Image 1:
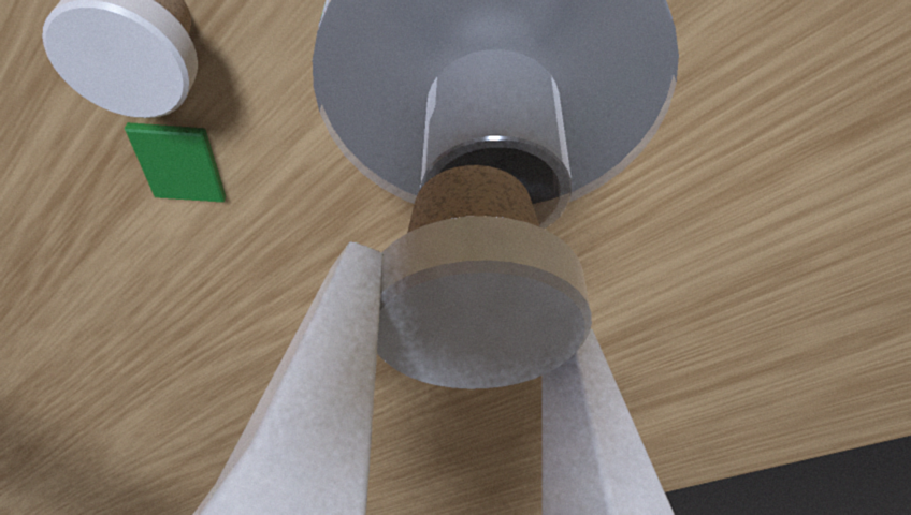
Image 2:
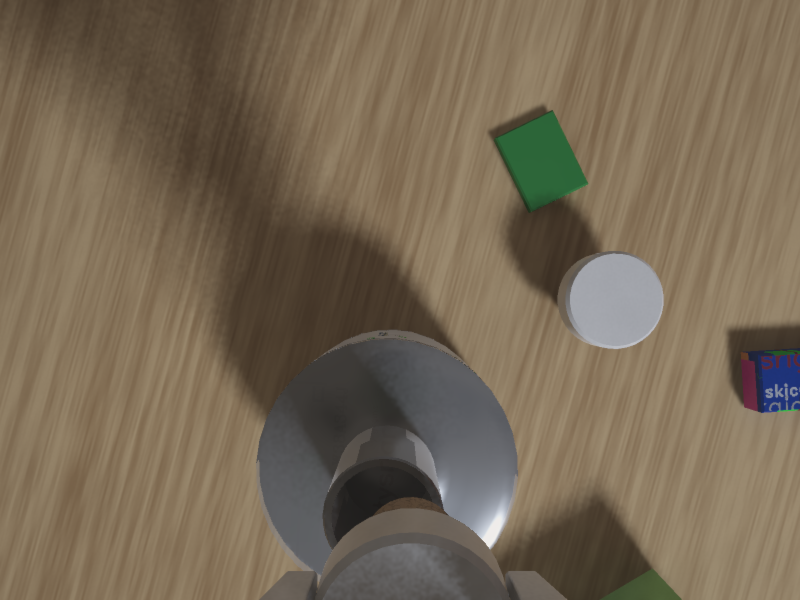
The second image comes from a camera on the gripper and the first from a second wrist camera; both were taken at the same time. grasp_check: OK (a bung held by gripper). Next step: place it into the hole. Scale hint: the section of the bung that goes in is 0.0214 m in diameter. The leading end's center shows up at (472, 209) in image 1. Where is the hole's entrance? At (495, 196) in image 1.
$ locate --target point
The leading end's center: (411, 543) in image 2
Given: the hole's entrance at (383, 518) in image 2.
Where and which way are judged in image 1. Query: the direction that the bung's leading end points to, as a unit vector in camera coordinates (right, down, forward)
[-0.01, -0.76, 0.65]
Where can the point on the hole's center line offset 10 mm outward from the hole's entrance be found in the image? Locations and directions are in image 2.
(381, 543)
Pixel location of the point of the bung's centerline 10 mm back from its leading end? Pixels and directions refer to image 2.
(411, 576)
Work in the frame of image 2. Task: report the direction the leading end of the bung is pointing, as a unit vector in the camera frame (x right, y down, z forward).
[0.02, -0.04, 1.00]
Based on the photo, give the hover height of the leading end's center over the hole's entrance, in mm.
7 mm
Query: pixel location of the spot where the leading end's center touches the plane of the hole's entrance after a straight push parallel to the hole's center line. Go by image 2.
(410, 525)
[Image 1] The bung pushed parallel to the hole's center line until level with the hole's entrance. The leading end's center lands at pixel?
(472, 178)
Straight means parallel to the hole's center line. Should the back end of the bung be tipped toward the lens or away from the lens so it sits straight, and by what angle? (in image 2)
Toward the lens, 2°
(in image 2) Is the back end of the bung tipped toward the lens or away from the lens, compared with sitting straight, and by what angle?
Away from the lens, 2°
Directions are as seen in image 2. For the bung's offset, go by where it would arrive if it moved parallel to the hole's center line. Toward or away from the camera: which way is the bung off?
Away from the camera
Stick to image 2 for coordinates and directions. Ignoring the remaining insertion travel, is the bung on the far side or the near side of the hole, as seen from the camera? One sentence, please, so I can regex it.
It is on the far side.
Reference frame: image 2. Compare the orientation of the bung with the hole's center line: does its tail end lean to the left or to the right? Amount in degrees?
Left, 1 deg
